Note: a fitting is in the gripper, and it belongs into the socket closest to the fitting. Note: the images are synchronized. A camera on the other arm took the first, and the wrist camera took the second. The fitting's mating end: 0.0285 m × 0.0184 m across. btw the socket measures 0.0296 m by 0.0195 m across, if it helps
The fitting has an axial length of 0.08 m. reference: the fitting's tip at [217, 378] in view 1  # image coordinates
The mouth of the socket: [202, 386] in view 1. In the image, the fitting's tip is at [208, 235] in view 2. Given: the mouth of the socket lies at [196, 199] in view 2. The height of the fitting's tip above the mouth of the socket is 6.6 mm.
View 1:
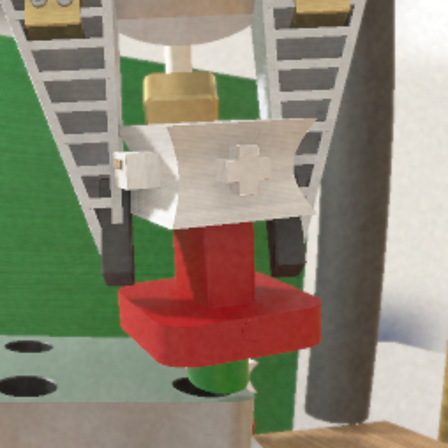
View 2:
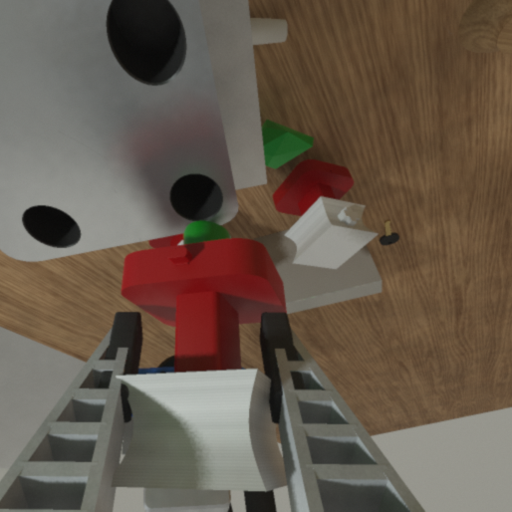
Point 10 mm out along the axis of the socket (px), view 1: [203, 358]
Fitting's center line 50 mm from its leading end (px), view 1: [211, 224]
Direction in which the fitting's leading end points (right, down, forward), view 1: [0.05, 0.96, 0.26]
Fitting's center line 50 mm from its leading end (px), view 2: [210, 371]
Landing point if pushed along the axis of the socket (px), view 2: [206, 222]
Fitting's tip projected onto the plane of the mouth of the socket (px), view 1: [216, 398]

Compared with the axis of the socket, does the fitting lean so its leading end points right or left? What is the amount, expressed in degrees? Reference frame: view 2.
Right, 7°

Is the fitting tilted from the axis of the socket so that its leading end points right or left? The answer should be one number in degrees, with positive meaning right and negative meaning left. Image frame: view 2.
7

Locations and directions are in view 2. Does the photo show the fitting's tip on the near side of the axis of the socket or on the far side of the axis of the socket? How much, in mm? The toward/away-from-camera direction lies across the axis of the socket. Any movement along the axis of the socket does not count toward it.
Far side, 16.4 mm

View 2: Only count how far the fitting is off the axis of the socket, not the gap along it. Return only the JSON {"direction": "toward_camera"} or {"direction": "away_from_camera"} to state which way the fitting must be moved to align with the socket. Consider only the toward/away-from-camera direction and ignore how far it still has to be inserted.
{"direction": "toward_camera"}

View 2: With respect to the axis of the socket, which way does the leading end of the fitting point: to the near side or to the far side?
Near side

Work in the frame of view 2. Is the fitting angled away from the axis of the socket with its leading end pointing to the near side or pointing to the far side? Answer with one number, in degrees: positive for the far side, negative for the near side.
-8

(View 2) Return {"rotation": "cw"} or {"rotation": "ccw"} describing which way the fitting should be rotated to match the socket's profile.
{"rotation": "cw"}

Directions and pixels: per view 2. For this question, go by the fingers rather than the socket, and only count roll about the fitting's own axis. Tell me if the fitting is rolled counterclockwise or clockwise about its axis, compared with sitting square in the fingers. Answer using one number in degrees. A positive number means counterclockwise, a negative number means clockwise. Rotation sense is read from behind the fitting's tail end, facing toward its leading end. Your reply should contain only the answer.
18

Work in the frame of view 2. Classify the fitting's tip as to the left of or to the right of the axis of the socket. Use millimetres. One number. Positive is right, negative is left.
2.5

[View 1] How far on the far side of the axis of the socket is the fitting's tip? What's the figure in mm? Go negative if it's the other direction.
-15.8

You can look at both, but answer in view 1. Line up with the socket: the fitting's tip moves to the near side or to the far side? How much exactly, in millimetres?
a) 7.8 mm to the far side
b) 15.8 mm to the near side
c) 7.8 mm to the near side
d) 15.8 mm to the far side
d
